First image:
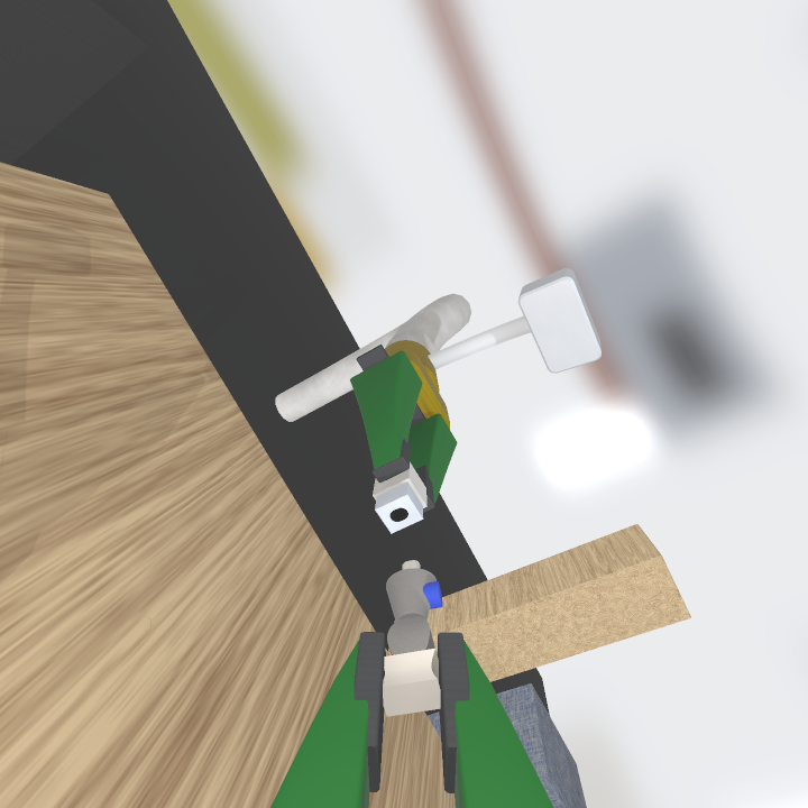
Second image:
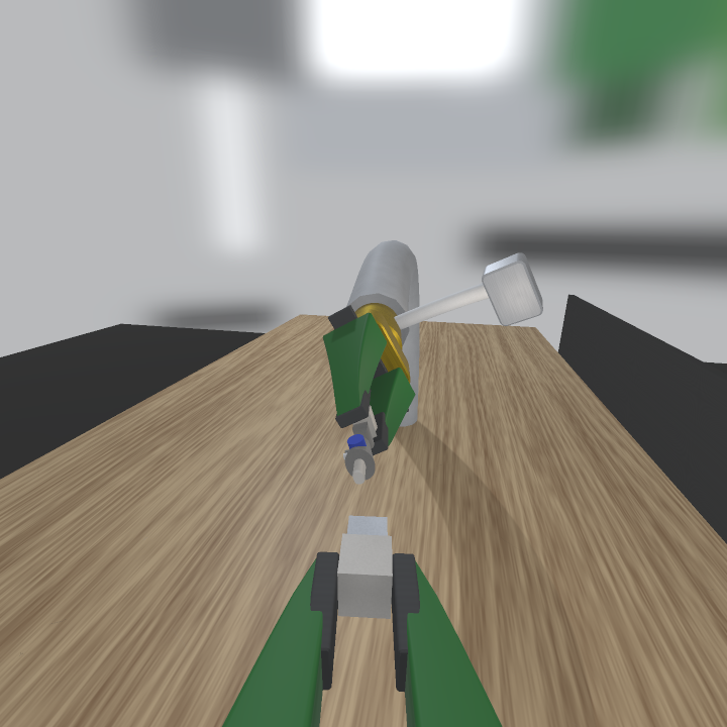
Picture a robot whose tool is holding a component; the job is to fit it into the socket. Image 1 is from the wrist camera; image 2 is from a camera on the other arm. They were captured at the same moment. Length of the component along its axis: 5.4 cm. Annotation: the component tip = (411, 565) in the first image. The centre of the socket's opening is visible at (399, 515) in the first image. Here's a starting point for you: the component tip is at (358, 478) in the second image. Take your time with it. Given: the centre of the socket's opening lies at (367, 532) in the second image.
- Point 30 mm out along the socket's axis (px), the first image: (396, 559)
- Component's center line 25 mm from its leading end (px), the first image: (411, 615)
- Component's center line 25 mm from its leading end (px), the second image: (362, 447)
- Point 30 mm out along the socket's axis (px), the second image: (370, 484)
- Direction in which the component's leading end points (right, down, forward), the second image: [-0.06, 0.38, -0.92]
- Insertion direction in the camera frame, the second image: [-0.05, 0.36, -0.93]
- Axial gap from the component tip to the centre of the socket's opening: 29.5 mm
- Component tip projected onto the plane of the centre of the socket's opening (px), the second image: (353, 524)
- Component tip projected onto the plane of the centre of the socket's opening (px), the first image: (411, 521)
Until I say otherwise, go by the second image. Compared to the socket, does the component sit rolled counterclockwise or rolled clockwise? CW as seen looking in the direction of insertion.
Clockwise
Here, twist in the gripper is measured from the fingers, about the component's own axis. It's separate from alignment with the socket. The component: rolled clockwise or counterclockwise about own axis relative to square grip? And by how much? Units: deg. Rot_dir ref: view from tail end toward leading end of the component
12.5° counterclockwise
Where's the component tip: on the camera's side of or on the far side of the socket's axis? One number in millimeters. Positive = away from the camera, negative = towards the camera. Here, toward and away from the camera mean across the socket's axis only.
-3.2
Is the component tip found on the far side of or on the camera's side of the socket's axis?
Camera's side
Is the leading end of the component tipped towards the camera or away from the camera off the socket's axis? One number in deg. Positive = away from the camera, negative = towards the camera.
1.2
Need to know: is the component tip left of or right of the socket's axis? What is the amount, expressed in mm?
5.9 mm left
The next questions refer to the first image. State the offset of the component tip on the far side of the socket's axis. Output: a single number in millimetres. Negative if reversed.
3.0
